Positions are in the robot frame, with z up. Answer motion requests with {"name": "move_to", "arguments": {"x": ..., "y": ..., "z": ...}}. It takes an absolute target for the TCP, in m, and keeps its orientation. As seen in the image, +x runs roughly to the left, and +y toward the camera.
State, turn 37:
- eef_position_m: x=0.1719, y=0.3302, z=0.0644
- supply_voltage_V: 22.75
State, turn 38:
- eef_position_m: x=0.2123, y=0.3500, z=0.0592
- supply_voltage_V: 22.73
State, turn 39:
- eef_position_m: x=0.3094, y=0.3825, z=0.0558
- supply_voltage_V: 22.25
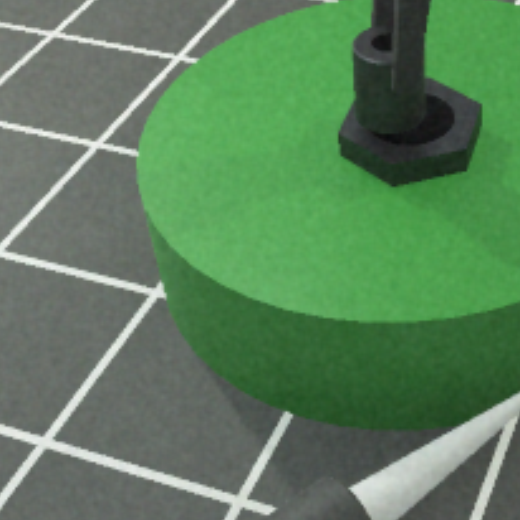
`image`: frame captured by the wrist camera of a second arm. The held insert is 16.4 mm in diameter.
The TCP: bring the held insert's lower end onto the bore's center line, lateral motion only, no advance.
{"name": "move_to", "arguments": {"x": 0.3045, "y": 0.3820, "z": 0.0558}}
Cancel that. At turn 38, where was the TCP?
x=0.2123, y=0.3500, z=0.0592
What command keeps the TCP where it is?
{"name": "move_to", "arguments": {"x": 0.3094, "y": 0.3825, "z": 0.0558}}
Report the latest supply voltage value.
22.25 V
